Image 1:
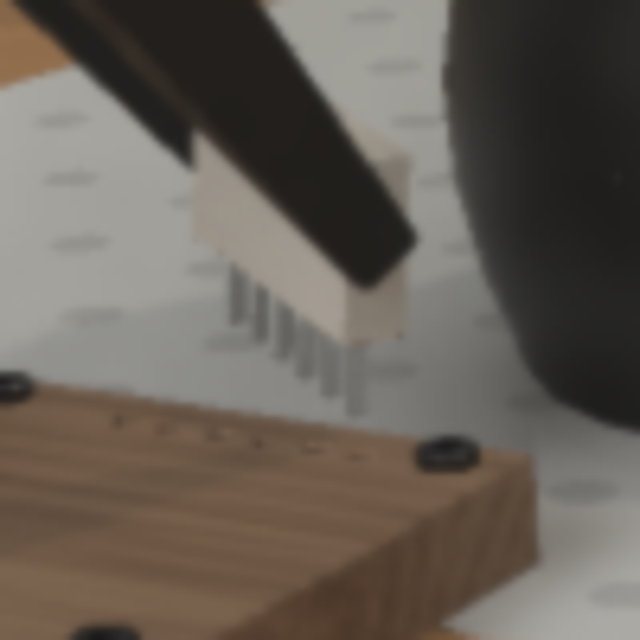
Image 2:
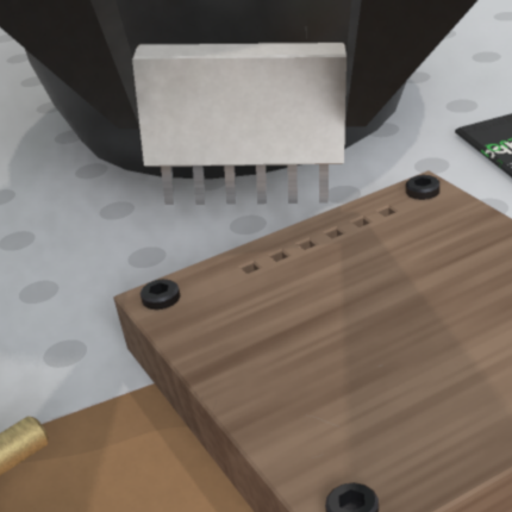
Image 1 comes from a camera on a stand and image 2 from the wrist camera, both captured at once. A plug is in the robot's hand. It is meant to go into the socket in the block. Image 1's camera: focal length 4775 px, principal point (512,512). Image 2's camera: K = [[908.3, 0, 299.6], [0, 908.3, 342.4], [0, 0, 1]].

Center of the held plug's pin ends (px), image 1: (293,367)
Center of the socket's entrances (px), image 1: (240,437)
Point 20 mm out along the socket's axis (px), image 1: (225,219)
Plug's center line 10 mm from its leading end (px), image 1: (296,264)
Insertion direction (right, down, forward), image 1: [0.05, 0.94, 0.33]
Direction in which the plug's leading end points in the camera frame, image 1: [-0.05, 0.92, 0.38]
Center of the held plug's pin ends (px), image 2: (246,202)
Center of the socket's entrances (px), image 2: (320,237)
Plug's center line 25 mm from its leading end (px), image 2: (240,50)
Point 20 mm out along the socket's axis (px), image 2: (309,118)
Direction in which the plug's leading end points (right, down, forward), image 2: [0.01, 0.82, 0.58]
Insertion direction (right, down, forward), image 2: [0.10, 0.78, 0.62]
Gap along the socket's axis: 1.4 mm
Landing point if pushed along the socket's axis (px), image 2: (247,209)
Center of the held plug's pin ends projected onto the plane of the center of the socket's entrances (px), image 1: (294,382)
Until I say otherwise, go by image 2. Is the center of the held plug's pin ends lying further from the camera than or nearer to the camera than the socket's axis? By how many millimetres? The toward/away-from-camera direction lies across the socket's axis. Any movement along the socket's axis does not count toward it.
Further, 11.7 mm
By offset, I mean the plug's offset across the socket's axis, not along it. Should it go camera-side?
Yes.
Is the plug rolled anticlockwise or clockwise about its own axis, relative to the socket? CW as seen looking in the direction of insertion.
Clockwise
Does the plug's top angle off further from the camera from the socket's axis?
Yes
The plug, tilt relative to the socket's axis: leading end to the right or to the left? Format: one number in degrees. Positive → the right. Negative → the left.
-5
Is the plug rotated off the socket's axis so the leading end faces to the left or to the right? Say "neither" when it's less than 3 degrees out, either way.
Left
